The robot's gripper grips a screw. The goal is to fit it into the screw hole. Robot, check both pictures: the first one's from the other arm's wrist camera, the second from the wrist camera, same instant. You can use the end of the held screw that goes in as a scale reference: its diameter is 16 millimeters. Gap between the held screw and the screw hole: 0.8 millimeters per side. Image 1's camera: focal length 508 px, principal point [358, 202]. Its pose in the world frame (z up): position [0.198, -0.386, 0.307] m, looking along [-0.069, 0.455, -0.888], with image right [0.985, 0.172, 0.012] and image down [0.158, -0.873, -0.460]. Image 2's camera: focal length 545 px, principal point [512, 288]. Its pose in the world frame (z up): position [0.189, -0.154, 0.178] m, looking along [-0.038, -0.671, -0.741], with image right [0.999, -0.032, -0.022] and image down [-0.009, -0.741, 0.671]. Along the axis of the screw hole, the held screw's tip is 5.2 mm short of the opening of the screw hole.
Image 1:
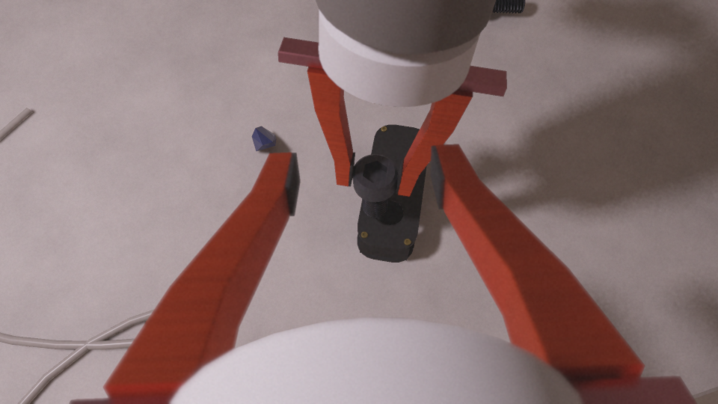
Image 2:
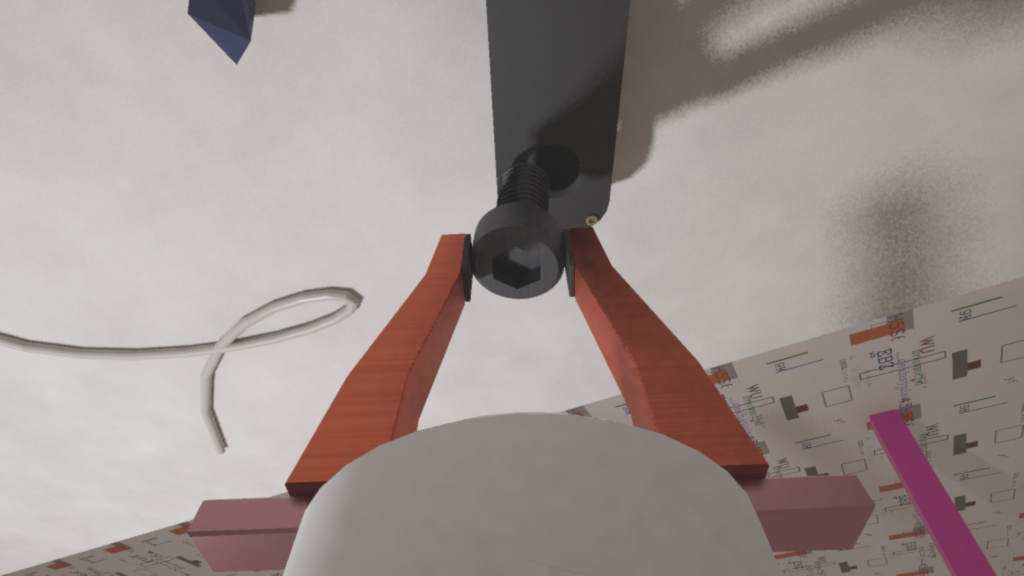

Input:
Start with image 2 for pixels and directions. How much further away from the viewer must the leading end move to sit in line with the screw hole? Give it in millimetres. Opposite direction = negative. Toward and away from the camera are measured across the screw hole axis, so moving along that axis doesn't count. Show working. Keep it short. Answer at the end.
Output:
Image 2: leading end at [524, 183], screw hole at [553, 171]
Image 1: leading end at [375, 206], screw hole at [389, 211]
Let g be the gap along the axis, d the offset away from image 2's camera, and s the offset to the right in image 2
s ≈ -9.2 mm
In image 2 it looks 3.0 mm out along the axis: 0.5 g + 0.86 d + 0.04 s = 3.0
In image 1 it looks 1.4 mm out along the axis: 0.45 g - 0.89 d + 0.01 s = 1.4
Solving: g = 5.1 mm, d = 0.9 mm
Answer: -0.9
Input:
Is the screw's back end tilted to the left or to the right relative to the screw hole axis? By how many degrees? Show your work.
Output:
Leading end at [524, 183]
30 mm back along its center line: [519, 241]
If it were straight, that would be at [524, 241]
The difference has a component of 5.0 px to the left
At about 3.64 px/mm, that's 5.0 / 3.64 = 1.4 mm
Its back end leans asin(1.4 / 30) = 3° that way, so its leading end points to the right
Answer: left, 3°
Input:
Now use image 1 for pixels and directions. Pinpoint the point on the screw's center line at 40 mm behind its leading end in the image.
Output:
[375, 173]
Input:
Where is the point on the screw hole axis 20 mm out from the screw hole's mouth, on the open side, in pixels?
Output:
[392, 196]
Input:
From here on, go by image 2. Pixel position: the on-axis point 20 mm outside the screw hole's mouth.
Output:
[555, 206]
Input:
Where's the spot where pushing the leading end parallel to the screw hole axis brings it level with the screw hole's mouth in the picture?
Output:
[524, 174]
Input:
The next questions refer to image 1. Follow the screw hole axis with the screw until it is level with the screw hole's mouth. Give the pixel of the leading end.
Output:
[375, 210]
